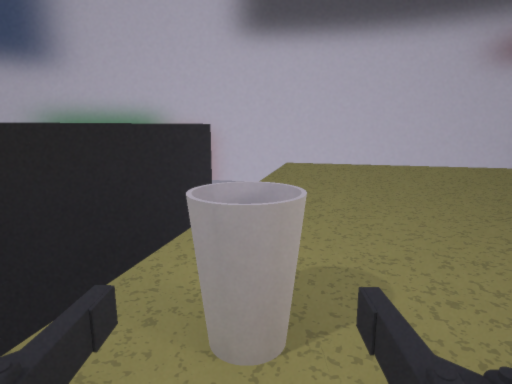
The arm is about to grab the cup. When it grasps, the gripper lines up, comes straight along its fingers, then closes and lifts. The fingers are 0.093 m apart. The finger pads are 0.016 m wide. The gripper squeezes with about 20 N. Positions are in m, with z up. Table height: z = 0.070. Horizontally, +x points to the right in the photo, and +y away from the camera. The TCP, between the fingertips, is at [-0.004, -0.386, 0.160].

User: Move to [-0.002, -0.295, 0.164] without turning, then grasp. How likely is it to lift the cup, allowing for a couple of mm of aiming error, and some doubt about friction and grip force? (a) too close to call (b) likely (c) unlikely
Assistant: a

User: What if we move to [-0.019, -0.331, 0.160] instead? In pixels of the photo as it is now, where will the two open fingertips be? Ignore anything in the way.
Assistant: [129, 252] and [299, 253]

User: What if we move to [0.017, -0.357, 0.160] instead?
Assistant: [186, 272] and [384, 273]
